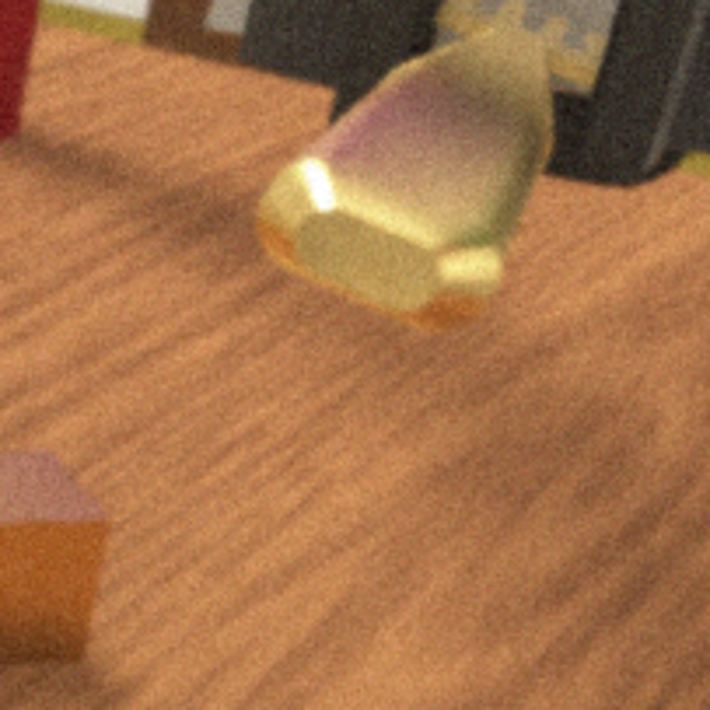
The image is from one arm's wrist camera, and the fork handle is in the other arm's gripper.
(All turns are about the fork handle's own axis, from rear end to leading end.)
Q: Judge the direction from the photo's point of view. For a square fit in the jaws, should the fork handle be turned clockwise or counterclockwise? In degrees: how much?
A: 13° counterclockwise
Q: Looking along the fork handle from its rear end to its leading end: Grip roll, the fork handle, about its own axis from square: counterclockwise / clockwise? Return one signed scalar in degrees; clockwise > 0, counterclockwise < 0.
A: -13
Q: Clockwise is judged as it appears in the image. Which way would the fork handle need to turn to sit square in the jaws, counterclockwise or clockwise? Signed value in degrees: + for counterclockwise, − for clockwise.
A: 13
